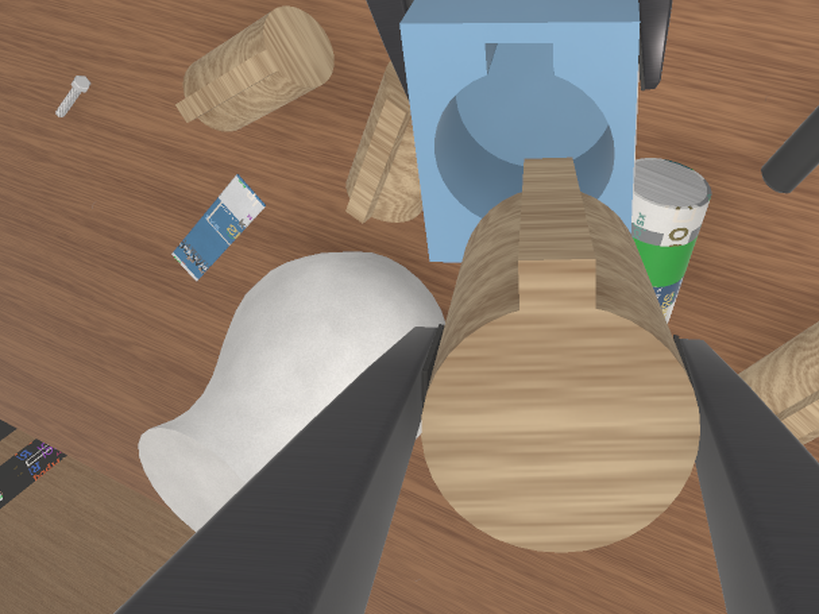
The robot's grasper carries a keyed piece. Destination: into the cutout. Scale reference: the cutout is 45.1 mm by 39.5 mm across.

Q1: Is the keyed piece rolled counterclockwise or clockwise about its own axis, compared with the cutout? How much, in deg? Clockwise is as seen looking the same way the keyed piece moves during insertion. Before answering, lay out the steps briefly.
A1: Across its tip, its midline runs from [462, 276] to [639, 271]
Matched to the cutout, that would run from [462, 275] to [639, 272]
So it's rolled about 0°
=> 0 deg
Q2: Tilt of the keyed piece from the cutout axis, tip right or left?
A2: Left
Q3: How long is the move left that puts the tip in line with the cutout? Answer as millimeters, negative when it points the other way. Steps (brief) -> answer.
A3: Tip at [550, 273], cutout at [523, 154]
Gap along the axis ≈ 29.3 mm
Pushed straight in, it lands at [559, 196]
Its miss has a component of 41.1 px right
Scale that way ≈ 4.52 px/mm
Offset = 41.1 / 4.52 = 9.1 mm
=> 9.1
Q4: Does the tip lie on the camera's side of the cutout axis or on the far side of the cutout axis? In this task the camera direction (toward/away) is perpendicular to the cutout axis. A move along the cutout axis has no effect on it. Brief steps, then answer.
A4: Tip at [550, 273], cutout at [523, 154]
Gap along the axis ≈ 29.3 mm
Pushed straight in, it lands at [559, 196]
Its miss has a component of 36.1 px away from the camera
Scale that way ≈ 3.92 px/mm
Offset = 36.1 / 3.92 = 9.2 mm
=> Far side
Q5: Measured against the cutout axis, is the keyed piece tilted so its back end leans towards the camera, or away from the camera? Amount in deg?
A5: Towards, 18 deg
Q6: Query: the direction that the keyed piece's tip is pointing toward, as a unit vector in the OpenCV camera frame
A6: [0.02, -0.29, 0.96]
